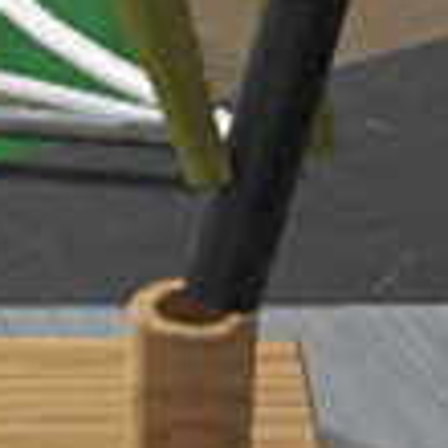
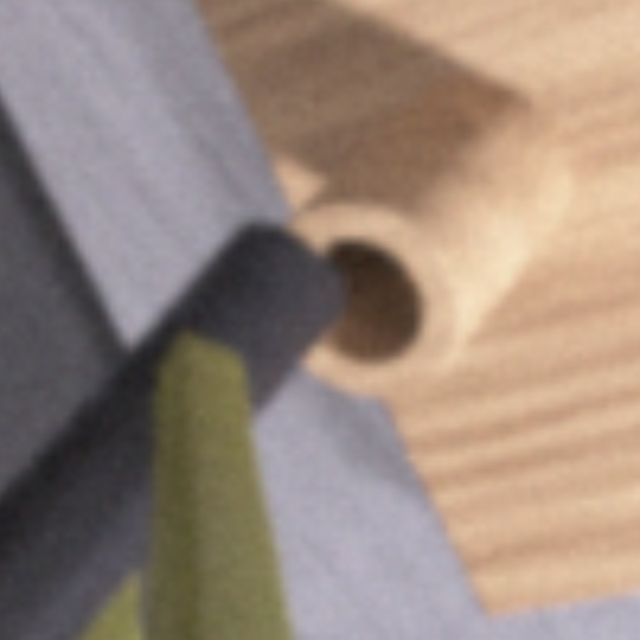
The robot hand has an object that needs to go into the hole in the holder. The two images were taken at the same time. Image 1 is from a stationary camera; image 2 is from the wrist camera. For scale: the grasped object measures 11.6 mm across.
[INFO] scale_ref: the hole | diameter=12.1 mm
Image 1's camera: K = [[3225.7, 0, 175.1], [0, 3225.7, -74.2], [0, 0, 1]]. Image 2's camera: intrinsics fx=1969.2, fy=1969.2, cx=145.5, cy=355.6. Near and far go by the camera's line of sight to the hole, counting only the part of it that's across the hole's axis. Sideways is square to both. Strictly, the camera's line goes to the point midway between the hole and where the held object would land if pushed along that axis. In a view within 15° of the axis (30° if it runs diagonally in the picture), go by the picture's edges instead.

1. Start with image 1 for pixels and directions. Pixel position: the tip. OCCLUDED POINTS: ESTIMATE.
(220, 300)
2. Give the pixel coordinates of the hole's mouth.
(195, 306)
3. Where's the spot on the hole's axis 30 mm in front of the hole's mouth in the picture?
(203, 117)
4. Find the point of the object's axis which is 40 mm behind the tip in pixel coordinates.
(297, 34)
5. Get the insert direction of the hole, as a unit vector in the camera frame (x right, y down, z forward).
[-0.04, 0.93, 0.36]
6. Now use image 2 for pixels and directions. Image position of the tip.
(285, 276)
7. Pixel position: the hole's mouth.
(358, 301)
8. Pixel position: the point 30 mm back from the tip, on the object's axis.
(81, 516)
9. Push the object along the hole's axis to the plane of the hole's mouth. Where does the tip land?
(303, 257)
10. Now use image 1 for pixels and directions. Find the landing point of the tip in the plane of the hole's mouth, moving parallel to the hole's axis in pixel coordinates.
(219, 324)
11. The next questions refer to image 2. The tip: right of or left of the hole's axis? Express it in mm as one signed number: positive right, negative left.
-6
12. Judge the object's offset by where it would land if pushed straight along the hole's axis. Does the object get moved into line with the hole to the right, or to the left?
right
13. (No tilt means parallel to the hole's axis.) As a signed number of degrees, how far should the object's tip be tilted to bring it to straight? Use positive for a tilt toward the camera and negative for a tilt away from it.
-17°
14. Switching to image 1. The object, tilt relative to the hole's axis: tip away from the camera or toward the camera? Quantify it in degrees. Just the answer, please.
toward, 12 degrees
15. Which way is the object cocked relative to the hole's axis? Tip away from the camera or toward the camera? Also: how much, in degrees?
toward, 12 degrees
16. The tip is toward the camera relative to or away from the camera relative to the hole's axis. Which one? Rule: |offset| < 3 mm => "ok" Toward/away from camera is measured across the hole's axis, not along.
toward
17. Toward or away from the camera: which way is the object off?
Toward the camera
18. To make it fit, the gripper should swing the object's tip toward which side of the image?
Right
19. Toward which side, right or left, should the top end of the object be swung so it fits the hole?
left
